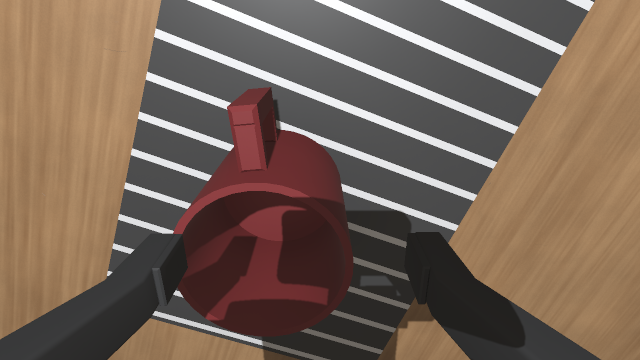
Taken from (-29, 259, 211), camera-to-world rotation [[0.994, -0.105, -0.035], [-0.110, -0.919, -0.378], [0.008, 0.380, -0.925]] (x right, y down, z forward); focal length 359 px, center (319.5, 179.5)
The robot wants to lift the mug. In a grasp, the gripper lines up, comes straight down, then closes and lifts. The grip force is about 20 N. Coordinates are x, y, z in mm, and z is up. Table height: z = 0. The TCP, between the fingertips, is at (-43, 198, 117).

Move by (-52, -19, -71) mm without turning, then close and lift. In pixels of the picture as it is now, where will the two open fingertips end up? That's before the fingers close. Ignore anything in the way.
(143, 214) and (274, 214)

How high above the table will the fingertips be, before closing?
46 mm

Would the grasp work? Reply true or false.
true

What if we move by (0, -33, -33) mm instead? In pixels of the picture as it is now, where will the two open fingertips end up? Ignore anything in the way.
(231, 273) and (389, 272)
